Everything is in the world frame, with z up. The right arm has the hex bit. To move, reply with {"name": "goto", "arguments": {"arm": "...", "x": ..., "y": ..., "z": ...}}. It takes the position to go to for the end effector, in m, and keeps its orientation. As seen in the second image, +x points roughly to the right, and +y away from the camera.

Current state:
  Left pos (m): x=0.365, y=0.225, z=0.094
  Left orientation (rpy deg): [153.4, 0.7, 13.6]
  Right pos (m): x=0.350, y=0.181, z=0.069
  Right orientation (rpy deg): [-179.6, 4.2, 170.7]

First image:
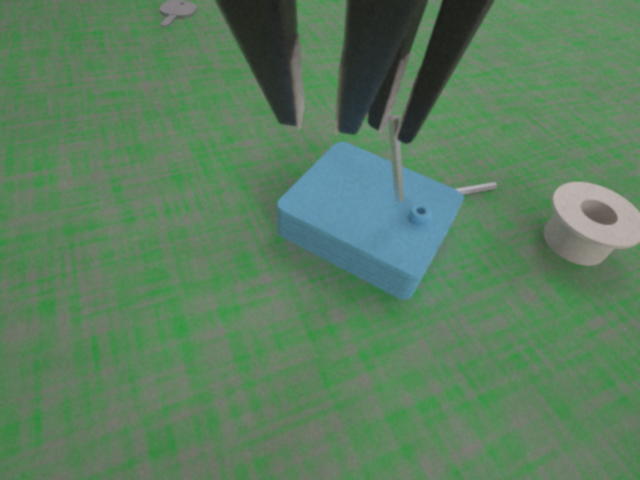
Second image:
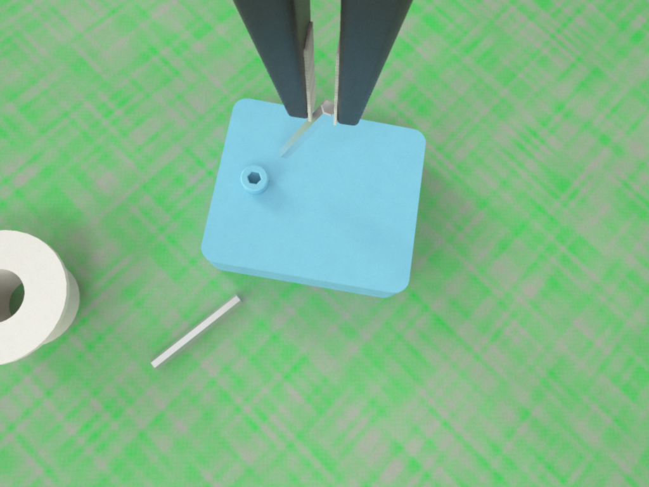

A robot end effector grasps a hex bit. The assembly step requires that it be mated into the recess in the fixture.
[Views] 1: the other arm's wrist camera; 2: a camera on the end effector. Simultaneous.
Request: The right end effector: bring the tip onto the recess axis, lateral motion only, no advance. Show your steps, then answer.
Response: Now at x=0.350, y=0.181, z=0.069
Move by x=-0.010, y=-0.006, z=0.000
x: 0.350 - 0.010 = 0.340
y: 0.181 - 0.006 = 0.175
z: 0.069 + 0.000 = 0.069
So: {"name": "goto", "arguments": {"arm": "right", "x": 0.340, "y": 0.175, "z": 0.069}}
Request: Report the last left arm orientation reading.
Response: [153.4, 0.7, 13.6]
